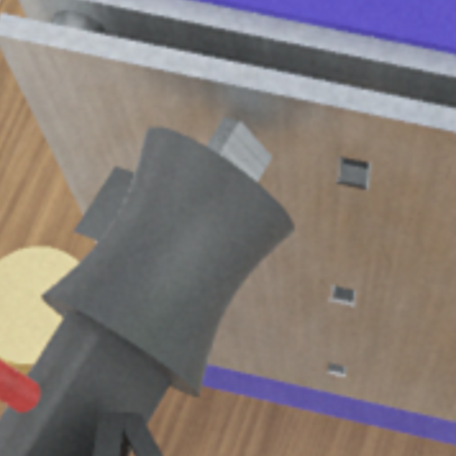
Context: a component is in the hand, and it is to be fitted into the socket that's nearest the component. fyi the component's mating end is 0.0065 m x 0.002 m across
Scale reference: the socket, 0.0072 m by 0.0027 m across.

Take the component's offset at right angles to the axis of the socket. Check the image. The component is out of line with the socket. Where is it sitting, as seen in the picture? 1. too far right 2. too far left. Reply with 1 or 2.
2
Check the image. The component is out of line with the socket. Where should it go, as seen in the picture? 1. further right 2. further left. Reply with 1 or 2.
1
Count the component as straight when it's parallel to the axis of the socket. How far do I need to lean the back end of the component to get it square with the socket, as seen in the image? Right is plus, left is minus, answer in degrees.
16°
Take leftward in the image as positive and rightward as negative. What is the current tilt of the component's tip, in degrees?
-16°
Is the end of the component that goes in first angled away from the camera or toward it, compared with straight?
toward
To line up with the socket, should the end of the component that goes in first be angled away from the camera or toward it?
away
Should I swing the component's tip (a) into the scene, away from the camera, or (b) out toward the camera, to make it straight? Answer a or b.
a
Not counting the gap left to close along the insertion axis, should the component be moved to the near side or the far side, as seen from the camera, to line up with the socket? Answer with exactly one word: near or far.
far
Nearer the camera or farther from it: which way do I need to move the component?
Farther from it.
